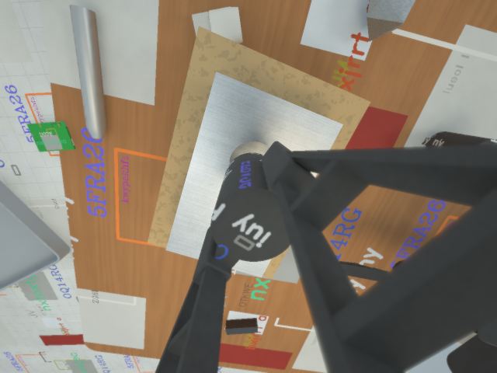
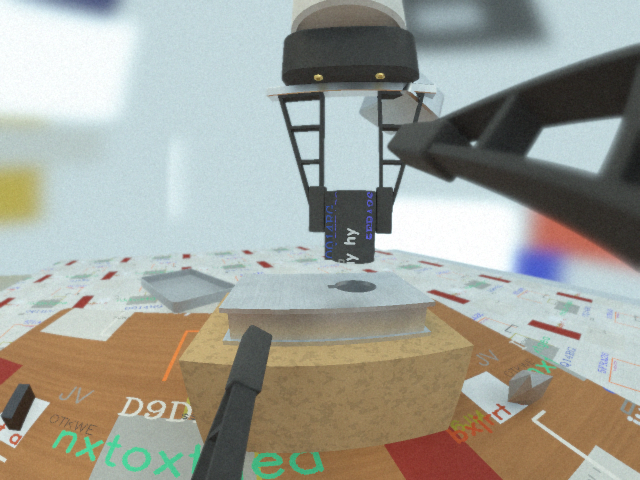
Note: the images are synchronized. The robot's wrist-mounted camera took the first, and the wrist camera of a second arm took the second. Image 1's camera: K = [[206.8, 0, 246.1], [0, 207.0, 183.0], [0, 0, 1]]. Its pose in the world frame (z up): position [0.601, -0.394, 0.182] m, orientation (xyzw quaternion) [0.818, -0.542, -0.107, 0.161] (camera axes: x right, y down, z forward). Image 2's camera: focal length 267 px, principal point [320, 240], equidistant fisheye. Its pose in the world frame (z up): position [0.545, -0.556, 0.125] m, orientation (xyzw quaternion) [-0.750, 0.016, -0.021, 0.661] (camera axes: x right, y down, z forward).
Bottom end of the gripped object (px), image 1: [251, 178]
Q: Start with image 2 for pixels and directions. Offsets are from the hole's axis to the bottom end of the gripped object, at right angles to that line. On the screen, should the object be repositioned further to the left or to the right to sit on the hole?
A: It should be repositioned further to the right.
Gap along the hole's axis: 1.55 cm
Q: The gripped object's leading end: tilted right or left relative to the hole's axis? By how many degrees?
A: 0 degrees
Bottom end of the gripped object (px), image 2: [353, 259]
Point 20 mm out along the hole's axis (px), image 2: [356, 251]
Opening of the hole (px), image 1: [252, 165]
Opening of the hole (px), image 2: [355, 285]
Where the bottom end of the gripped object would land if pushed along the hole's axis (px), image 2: [352, 285]
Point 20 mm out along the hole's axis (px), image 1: [254, 178]
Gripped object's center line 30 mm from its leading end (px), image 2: [354, 206]
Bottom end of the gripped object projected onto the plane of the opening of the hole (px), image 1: [251, 168]
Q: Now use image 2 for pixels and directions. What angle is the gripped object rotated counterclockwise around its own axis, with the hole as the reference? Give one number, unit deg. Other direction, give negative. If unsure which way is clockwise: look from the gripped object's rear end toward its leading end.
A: -15
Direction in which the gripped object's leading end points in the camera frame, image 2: [-0.01, 0.99, 0.12]
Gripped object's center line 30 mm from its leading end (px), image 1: [253, 212]
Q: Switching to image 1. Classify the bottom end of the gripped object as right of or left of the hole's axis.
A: Left
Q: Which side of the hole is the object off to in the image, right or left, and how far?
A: Left, 0.9 mm
